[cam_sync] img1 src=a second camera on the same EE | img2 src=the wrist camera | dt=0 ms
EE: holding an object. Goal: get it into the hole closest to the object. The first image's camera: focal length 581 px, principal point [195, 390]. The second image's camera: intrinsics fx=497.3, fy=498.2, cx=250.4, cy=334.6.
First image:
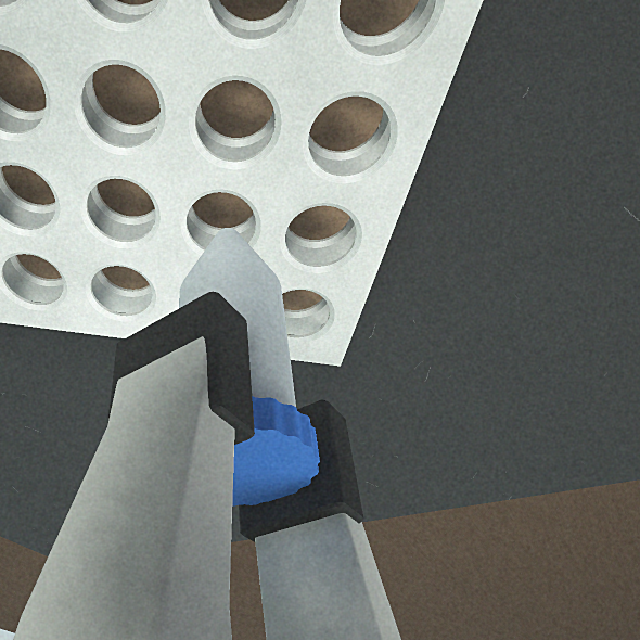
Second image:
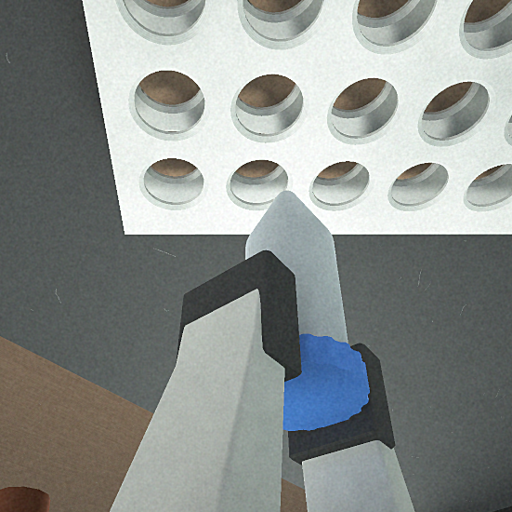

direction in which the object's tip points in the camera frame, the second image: [0.00, -0.80, 0.60]
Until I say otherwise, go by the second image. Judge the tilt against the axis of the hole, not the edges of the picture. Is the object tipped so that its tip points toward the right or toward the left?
Its tip points toward the right.
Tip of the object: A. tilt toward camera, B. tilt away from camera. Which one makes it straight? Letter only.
A
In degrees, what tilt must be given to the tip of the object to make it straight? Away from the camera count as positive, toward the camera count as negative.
-7°
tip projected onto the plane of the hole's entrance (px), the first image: [235, 146]
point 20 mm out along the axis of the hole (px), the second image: [276, 152]
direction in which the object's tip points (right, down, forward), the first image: [0.00, -0.80, 0.60]
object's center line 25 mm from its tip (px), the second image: [290, 269]
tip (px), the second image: [286, 198]
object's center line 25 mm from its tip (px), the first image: [231, 318]
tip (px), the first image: [227, 237]
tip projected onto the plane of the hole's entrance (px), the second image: [268, 92]
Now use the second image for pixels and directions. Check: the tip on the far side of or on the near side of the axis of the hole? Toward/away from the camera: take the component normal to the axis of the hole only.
near side
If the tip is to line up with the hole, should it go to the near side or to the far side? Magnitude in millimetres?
5.8 mm to the far side
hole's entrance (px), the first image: [234, 125]
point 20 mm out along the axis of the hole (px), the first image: [231, 159]
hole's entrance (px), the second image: [269, 109]
